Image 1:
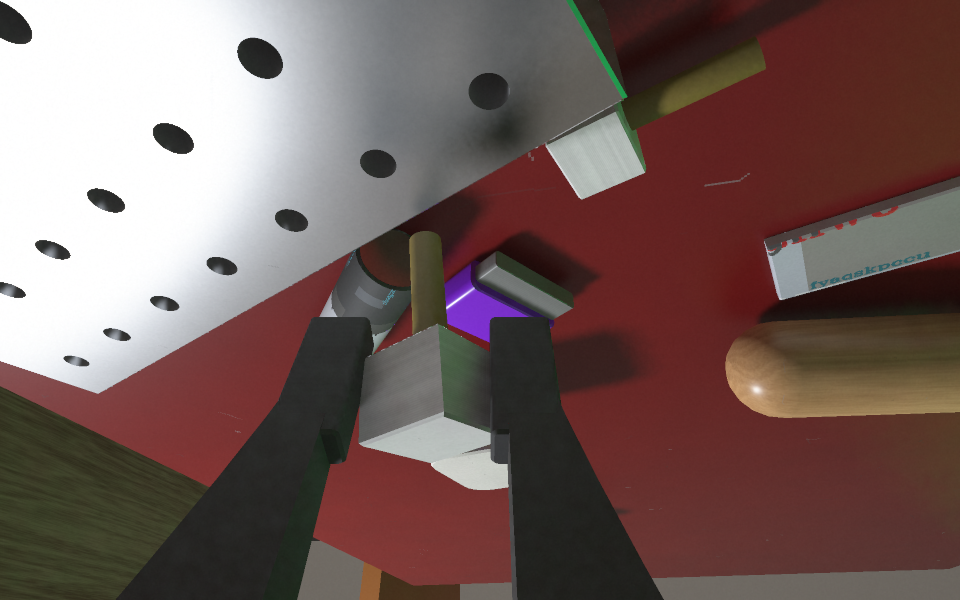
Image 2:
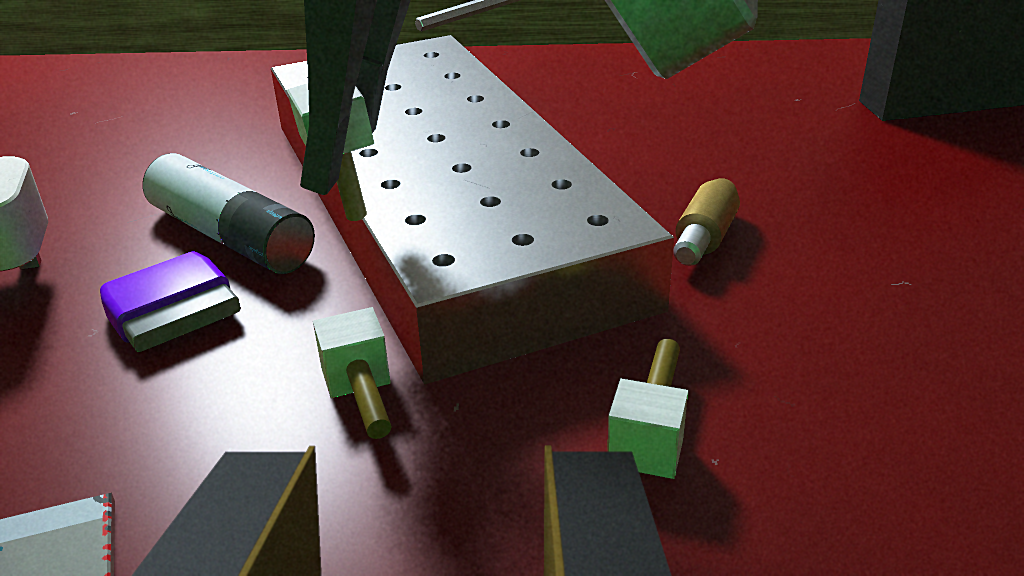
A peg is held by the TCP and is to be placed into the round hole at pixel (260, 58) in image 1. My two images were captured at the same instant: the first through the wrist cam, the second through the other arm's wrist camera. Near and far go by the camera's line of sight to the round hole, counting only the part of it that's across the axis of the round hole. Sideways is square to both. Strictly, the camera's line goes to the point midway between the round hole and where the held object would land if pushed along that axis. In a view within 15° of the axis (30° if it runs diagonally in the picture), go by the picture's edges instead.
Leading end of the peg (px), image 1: (425, 241)
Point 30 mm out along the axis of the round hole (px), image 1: (197, 199)
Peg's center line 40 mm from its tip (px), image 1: (436, 437)
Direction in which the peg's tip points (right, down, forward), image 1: [-0.10, -0.84, 0.53]
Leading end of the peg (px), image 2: (356, 214)
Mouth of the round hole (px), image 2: (490, 201)
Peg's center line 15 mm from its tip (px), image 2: (345, 172)
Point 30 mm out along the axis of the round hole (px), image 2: (486, 112)
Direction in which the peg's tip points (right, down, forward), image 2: [0.11, 0.76, 0.64]
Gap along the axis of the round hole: 4.5 mm
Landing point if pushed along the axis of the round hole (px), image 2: (358, 227)
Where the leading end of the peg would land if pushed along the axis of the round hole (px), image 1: (426, 224)
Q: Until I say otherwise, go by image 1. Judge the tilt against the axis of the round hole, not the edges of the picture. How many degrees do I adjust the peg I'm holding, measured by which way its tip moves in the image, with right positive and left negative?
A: 7°
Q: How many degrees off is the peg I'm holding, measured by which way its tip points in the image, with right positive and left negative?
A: -7°
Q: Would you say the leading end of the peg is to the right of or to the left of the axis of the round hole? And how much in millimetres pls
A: Right, 32.7 mm
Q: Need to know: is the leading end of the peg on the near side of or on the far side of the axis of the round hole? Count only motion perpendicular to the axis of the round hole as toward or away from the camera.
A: Far side
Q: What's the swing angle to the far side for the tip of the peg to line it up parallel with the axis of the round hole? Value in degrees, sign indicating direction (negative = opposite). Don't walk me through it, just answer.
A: 1
